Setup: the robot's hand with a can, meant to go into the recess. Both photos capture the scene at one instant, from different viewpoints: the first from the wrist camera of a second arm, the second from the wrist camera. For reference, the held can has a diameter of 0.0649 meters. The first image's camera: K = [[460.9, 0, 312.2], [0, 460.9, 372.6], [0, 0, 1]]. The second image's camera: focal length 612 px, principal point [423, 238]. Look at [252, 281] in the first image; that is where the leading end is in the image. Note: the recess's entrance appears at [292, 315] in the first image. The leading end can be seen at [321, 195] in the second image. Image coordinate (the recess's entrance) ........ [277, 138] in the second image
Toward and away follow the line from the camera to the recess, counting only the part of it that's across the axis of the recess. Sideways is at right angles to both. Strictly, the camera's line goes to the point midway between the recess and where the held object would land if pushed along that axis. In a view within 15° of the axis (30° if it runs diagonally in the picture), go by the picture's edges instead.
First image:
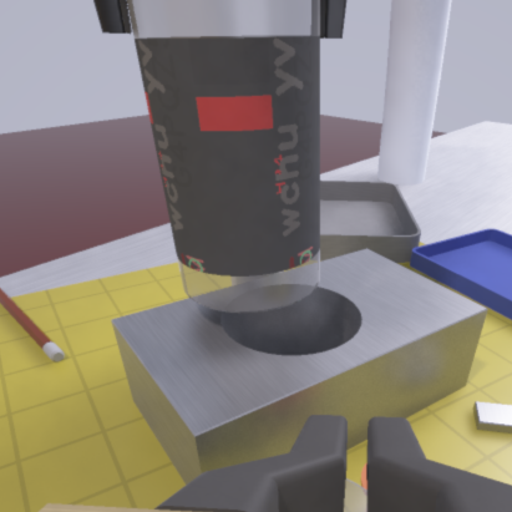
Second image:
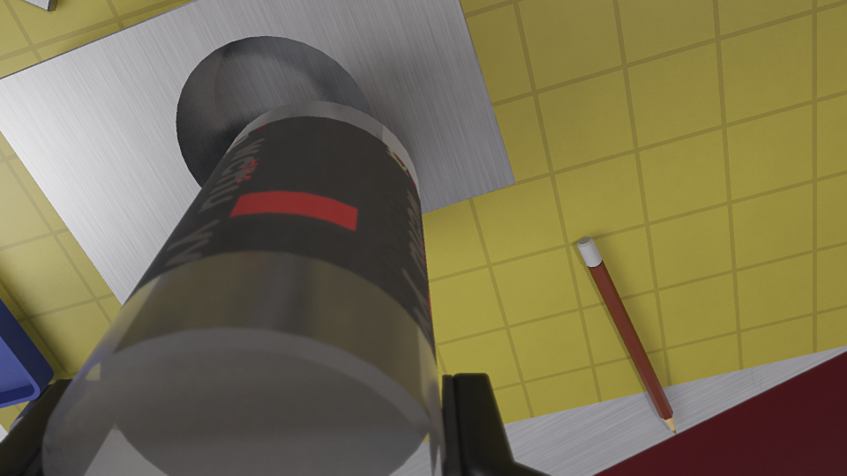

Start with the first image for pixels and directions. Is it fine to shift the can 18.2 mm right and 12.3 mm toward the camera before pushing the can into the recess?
Not yet. Tilt the can's rear end 2° right, pivoting on its leading end. Then make that move, and push it straight in.
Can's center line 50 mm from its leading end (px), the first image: [242, 170]
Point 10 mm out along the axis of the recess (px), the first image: [291, 296]
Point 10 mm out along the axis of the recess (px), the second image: [271, 148]
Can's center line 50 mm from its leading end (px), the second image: [302, 274]
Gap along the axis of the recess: 11.8 mm
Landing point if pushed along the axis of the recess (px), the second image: [326, 181]
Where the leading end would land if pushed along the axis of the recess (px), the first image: [254, 303]
